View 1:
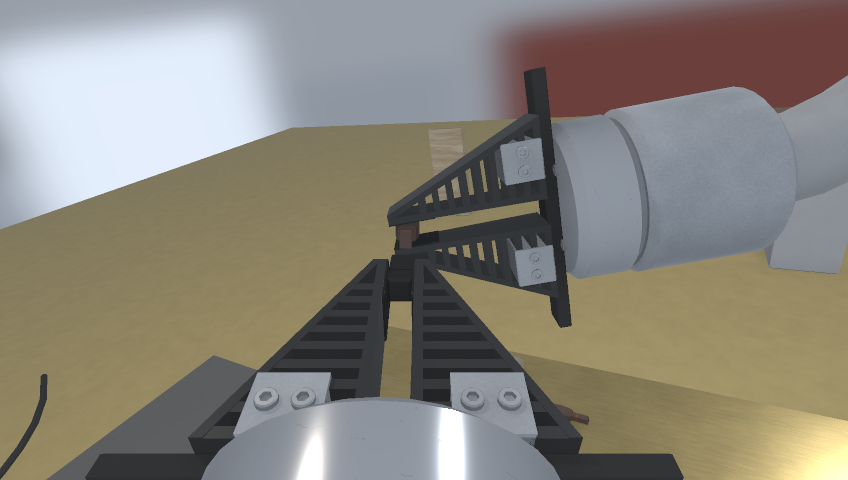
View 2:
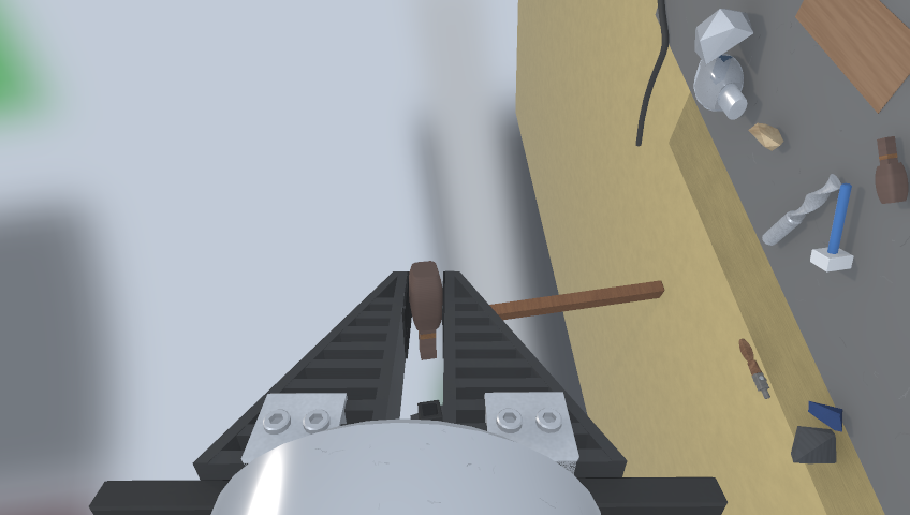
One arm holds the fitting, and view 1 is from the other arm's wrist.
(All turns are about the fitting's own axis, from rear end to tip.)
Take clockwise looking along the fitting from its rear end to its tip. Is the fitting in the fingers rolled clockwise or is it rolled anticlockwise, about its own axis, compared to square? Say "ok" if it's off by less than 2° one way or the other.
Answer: anticlockwise

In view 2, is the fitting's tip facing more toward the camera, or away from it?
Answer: away

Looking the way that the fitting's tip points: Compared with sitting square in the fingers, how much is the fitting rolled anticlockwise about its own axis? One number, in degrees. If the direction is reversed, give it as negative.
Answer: 11

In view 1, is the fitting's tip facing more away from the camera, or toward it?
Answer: toward
